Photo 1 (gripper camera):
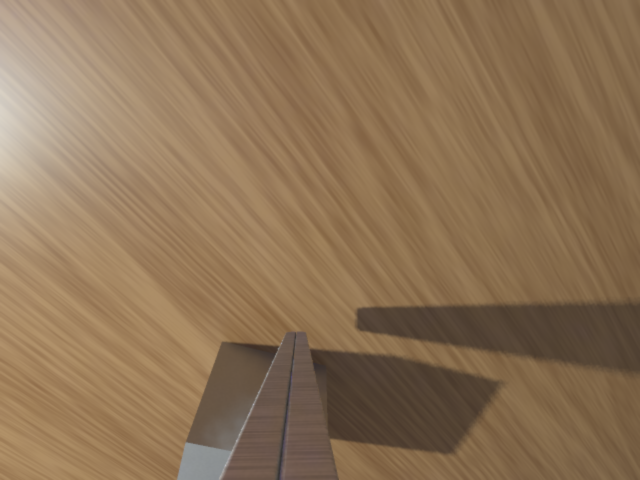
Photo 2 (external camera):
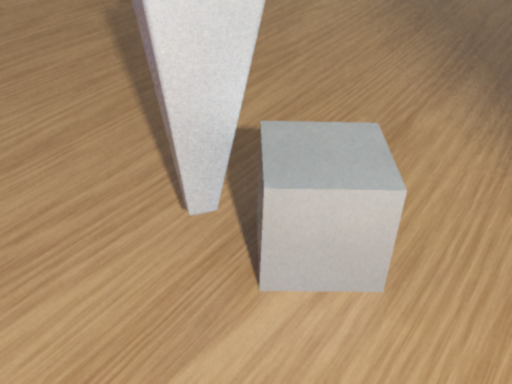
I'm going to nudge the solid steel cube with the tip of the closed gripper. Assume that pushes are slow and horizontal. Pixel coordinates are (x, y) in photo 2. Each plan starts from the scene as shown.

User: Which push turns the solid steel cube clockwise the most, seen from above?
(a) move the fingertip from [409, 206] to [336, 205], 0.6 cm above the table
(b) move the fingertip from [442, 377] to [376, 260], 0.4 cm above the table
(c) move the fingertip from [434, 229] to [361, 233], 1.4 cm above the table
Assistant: (c)

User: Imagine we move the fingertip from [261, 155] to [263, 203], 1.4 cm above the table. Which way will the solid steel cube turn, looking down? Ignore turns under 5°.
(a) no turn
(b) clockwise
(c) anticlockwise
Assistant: c

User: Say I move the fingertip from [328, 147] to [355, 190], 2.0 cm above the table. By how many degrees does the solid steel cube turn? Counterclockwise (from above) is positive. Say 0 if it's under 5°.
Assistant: -22

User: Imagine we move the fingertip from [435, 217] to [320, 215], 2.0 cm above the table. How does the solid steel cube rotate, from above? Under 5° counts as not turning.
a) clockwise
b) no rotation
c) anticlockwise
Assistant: a

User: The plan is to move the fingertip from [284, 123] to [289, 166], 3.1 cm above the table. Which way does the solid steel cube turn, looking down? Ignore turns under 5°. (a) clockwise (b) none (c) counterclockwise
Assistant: c

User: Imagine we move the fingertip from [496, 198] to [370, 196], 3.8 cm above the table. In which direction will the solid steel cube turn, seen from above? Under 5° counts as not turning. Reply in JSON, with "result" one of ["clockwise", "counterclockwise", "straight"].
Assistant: {"result": "clockwise"}

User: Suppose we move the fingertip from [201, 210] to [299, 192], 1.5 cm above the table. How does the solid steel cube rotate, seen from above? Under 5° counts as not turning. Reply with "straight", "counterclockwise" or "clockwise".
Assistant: clockwise

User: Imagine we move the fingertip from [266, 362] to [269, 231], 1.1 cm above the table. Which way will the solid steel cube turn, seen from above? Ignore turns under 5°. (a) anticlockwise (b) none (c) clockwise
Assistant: c
